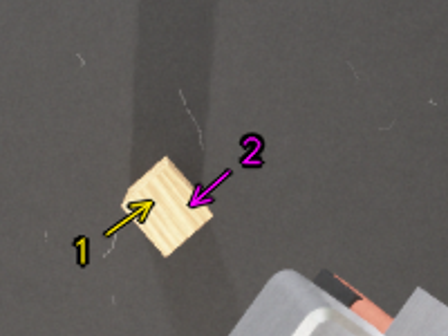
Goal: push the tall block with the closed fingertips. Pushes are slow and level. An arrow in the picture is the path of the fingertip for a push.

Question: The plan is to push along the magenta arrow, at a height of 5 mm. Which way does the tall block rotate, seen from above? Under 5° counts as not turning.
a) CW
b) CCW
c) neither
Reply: a
